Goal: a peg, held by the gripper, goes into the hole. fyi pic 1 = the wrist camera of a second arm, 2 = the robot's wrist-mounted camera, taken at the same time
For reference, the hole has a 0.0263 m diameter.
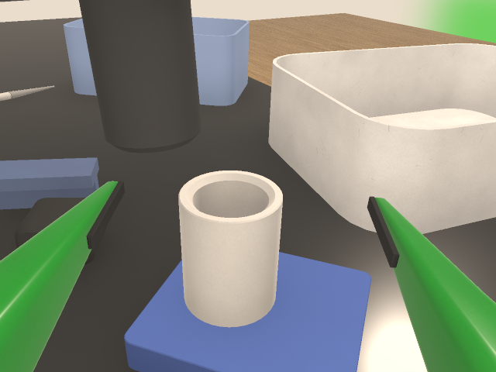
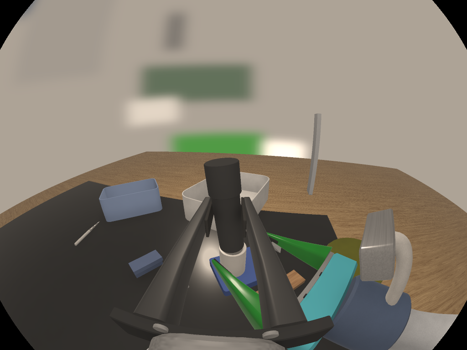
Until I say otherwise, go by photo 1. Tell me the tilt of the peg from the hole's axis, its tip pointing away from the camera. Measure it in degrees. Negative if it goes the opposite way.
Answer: -4
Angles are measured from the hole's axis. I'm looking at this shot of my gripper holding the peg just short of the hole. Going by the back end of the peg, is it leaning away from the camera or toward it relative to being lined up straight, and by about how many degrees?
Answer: Away from the camera, 4°
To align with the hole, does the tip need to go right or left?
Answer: Right
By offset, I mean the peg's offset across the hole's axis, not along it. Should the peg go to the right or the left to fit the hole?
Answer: It should go to the right.
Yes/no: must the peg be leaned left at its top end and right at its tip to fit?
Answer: no
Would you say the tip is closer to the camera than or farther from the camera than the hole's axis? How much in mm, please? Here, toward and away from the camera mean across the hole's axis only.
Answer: 18.1 mm closer
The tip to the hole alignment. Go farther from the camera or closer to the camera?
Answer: Farther
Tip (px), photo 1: (155, 138)
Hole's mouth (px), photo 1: (230, 193)
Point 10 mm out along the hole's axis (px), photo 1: (231, 167)
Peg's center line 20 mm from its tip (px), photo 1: (144, 62)
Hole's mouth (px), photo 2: (232, 246)
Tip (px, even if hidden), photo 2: (231, 246)
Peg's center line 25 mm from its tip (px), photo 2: (229, 227)
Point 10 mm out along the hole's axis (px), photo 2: (232, 241)
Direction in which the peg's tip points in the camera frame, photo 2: [0.09, 0.94, 0.32]
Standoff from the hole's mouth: 28.6 mm
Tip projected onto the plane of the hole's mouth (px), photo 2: (232, 263)
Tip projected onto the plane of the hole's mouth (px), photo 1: (162, 226)
